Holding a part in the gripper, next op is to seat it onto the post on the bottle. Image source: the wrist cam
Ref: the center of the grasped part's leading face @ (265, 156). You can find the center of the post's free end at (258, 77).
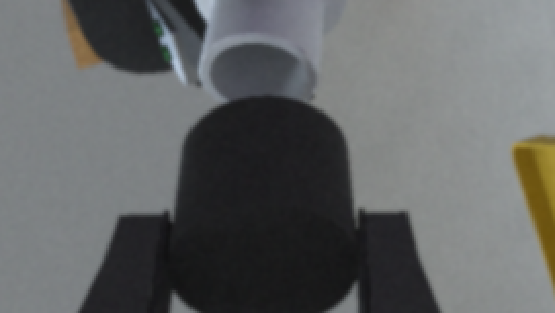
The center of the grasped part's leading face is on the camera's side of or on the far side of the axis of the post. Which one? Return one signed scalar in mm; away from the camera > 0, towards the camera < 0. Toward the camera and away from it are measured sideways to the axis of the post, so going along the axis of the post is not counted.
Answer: +4

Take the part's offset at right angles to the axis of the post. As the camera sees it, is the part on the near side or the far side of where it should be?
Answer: the far side

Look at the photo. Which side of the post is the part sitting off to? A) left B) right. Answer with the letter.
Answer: B

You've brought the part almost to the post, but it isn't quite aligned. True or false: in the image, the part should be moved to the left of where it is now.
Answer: True

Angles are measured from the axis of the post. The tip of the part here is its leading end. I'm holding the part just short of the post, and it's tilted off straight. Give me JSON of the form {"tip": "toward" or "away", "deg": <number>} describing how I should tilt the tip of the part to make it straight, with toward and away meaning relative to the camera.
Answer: {"tip": "toward", "deg": 8}

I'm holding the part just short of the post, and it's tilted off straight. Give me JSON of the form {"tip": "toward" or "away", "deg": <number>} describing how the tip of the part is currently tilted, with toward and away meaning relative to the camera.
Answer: {"tip": "away", "deg": 8}
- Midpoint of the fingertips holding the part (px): (265, 231)
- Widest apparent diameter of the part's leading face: 167 px
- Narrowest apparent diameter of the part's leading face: 119 px
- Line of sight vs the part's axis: 46°
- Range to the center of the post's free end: 13.5 cm
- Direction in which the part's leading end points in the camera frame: [-0.05, -0.53, 0.85]
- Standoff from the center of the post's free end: 12 mm
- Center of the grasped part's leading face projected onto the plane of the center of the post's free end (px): (272, 97)
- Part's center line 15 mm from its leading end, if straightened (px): (255, 245)
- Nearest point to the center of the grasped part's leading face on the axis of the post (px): (250, 137)
